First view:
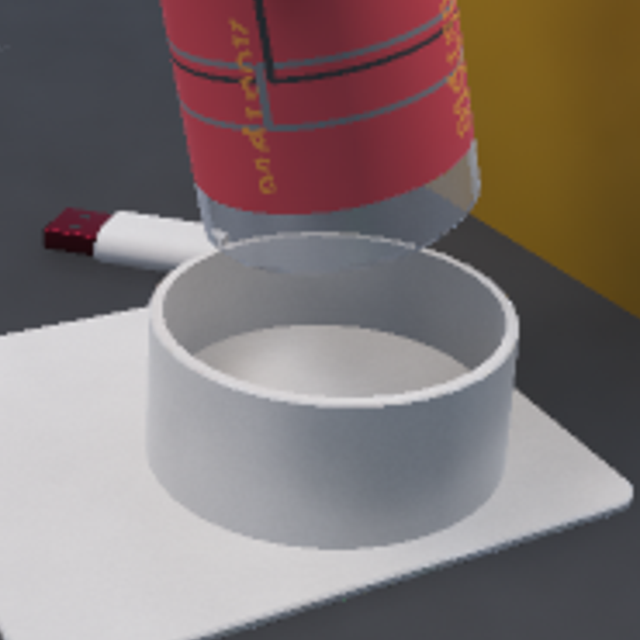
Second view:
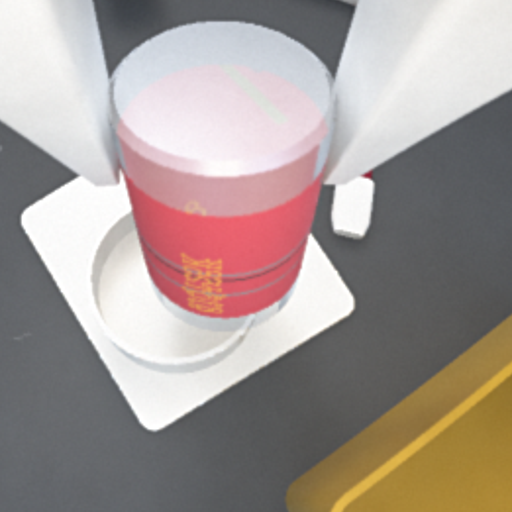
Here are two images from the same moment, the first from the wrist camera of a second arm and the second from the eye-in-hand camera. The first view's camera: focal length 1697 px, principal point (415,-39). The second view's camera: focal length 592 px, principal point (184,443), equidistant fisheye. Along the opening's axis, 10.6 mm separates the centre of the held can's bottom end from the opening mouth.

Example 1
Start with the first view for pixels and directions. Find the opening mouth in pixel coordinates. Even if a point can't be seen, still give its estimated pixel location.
(335,309)
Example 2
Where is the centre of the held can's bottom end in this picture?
(343,211)
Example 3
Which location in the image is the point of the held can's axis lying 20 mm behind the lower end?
(326,105)
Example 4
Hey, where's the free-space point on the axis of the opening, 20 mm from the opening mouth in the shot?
(342,197)
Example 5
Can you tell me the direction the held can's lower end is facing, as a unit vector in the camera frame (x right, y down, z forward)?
[0.13, 0.94, 0.31]
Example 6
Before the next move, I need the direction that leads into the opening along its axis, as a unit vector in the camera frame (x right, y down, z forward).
[-0.07, 0.96, 0.26]
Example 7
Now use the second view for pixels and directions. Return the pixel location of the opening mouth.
(174,274)
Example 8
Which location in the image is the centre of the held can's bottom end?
(223,265)
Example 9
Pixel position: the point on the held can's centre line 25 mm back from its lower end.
(223,222)
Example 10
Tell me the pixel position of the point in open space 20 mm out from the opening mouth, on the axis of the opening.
(172,255)
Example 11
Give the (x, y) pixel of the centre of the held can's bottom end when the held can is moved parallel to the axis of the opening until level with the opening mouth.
(222,274)
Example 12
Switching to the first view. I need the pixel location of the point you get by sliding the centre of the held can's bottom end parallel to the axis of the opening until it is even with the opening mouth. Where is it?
(340,266)
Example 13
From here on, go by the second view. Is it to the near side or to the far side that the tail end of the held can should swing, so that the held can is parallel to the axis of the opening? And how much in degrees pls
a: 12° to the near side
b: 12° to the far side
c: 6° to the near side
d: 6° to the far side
a
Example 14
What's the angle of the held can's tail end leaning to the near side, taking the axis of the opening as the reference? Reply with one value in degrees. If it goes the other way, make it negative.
-12
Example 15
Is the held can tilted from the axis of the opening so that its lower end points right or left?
Right
